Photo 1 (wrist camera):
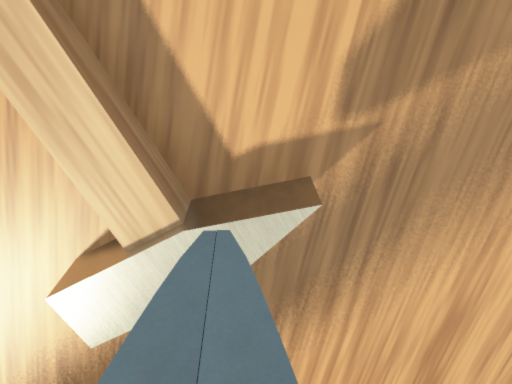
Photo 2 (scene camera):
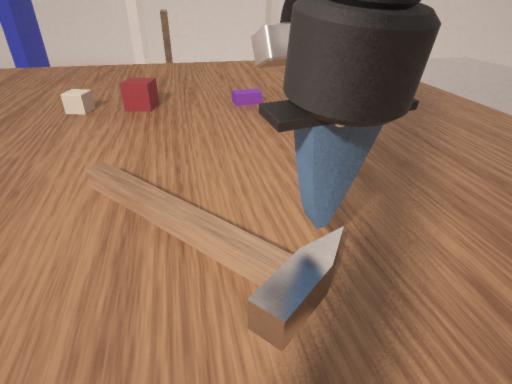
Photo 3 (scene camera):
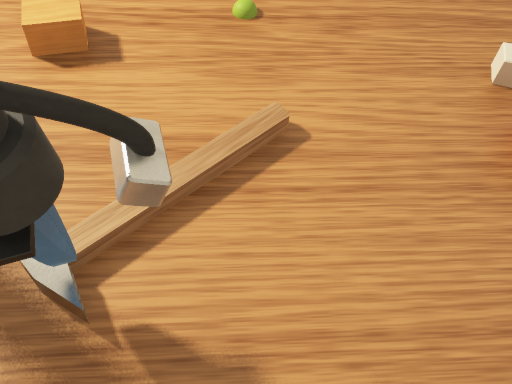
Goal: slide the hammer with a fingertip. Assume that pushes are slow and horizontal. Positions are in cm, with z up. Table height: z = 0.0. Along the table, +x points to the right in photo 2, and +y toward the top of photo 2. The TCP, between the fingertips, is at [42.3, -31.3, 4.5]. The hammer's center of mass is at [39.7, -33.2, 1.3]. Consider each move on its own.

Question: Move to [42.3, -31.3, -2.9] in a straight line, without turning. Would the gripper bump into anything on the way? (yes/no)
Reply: yes

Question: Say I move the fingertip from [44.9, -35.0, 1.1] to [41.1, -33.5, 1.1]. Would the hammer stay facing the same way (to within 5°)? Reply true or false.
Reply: true

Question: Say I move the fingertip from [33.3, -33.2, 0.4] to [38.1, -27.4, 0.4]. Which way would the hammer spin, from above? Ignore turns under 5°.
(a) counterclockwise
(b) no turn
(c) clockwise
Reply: c

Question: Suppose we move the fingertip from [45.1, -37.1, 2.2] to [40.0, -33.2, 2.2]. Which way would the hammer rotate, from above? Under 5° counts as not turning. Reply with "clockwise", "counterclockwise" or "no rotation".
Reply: no rotation
